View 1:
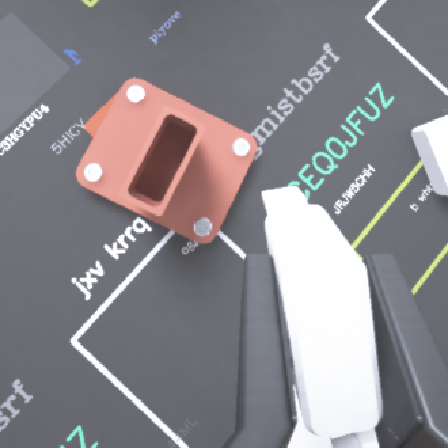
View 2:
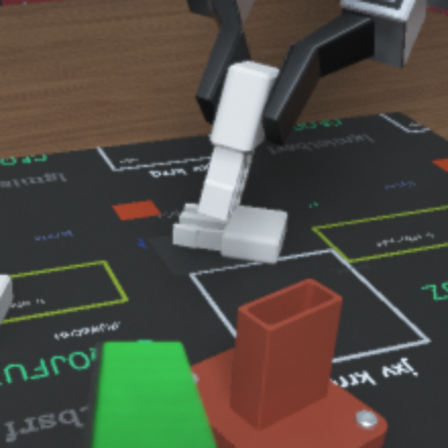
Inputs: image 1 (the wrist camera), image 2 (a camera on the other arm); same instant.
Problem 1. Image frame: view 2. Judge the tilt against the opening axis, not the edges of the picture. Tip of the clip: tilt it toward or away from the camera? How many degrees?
Away, 13°
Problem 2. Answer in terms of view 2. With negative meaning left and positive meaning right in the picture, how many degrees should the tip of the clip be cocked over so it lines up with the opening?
11°
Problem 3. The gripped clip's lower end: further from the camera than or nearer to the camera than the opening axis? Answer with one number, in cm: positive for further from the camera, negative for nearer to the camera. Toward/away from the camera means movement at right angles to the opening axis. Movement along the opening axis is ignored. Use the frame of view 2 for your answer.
2.43
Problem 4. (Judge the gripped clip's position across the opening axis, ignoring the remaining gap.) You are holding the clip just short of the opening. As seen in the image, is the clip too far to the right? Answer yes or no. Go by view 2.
No
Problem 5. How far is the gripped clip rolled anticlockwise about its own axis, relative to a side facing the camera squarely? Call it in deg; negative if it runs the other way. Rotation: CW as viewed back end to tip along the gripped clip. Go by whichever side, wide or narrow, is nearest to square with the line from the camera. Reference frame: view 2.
-8
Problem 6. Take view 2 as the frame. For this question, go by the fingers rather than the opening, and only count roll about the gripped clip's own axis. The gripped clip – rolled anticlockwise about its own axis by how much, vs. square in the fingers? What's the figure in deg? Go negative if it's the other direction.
10
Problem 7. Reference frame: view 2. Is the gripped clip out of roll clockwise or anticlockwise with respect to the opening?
anticlockwise
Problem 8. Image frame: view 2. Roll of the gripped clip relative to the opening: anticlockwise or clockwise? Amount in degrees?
37° anticlockwise
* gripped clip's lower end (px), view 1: (285, 230)
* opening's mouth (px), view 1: (163, 160)
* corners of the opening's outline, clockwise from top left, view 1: (167, 111), (199, 128), (158, 209), (125, 193)
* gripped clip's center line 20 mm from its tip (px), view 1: (304, 277)
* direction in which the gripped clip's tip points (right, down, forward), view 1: [0.00, -0.15, 0.99]
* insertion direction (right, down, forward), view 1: [-0.10, 0.12, 0.99]
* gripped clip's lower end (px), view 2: (218, 208)
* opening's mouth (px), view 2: (290, 303)
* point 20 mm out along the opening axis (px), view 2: (299, 234)
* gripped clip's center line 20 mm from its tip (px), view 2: (238, 138)
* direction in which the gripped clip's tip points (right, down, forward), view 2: [-0.23, 0.92, 0.33]
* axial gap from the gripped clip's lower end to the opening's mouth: 1.27 cm
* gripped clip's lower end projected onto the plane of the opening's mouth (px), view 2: (216, 249)
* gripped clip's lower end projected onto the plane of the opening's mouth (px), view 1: (272, 223)
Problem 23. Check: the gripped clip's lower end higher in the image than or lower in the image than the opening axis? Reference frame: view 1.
lower
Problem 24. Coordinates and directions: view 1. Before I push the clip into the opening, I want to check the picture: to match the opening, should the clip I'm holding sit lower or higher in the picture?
higher
